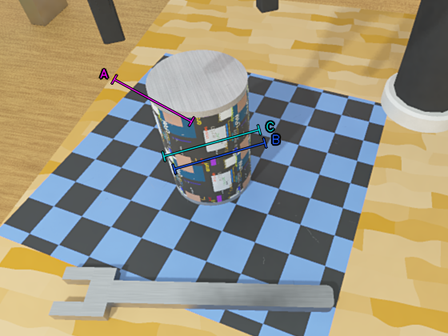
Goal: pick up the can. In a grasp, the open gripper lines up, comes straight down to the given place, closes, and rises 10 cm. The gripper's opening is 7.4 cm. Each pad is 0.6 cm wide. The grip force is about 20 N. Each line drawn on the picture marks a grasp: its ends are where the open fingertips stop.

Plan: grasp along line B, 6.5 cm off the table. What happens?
It slips out as the fingers close.
